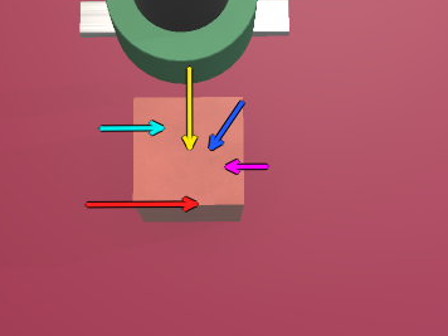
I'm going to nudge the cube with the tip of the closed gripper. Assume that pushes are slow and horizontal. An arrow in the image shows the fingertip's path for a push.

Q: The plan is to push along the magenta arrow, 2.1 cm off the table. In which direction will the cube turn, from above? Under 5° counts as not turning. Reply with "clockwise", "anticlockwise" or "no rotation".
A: no rotation
